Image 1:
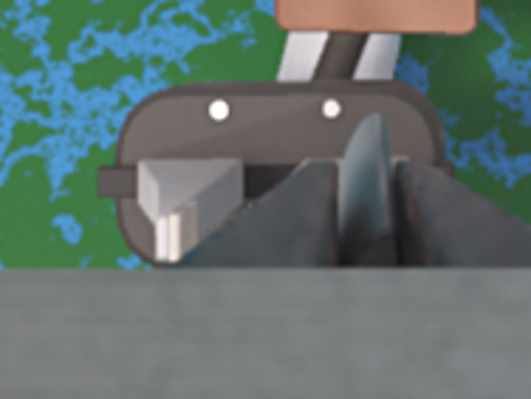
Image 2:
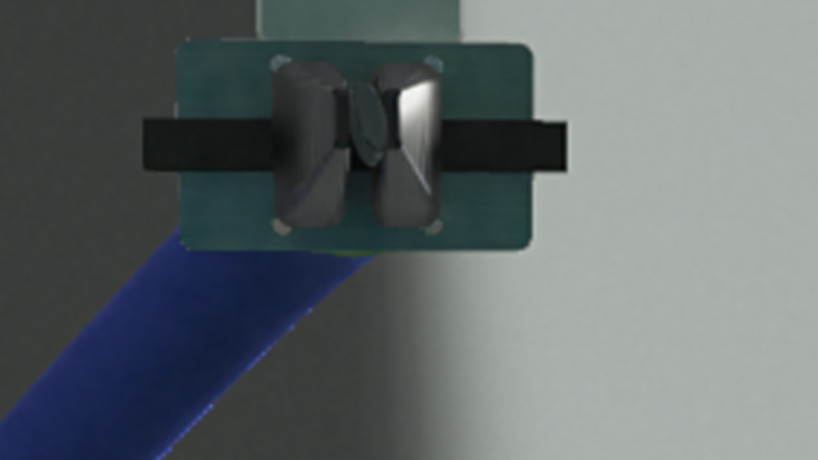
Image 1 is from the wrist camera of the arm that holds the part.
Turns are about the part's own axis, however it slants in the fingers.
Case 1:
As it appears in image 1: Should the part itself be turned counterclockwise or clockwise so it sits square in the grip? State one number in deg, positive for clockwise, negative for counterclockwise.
-16.2

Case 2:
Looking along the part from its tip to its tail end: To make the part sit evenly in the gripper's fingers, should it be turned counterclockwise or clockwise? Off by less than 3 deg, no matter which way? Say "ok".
Clockwise

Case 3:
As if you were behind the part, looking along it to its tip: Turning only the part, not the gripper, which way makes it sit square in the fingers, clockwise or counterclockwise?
Counterclockwise

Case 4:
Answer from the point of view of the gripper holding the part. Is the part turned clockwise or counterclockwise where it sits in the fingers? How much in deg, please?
16.2 deg clockwise
